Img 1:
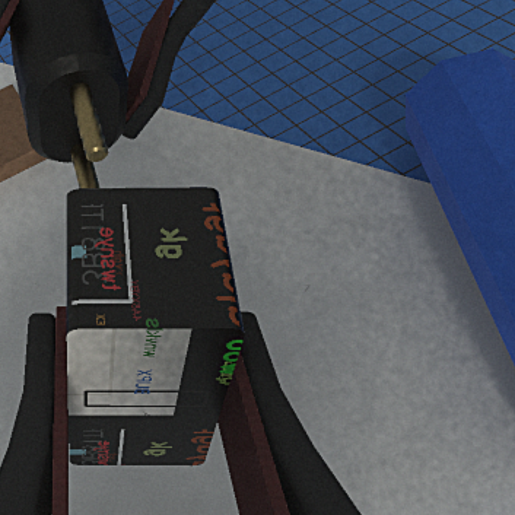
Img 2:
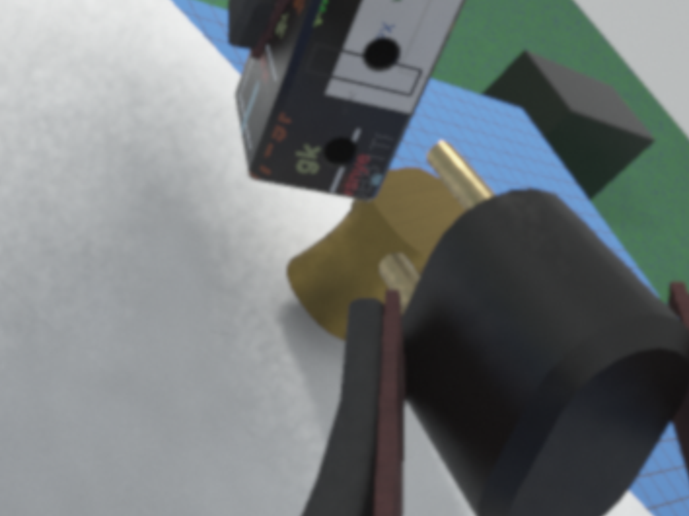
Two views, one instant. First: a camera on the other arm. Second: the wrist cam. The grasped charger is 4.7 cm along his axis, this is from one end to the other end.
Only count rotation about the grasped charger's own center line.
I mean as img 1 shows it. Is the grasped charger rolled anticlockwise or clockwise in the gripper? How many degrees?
anticlockwise, 26°

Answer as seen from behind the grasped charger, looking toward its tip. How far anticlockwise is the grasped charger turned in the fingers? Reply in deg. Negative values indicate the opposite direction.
-26

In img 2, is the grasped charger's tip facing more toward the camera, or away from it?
away

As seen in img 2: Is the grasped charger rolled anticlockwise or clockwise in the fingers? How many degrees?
clockwise, 26°

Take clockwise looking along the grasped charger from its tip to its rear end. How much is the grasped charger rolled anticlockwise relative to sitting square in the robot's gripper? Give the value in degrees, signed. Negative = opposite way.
26
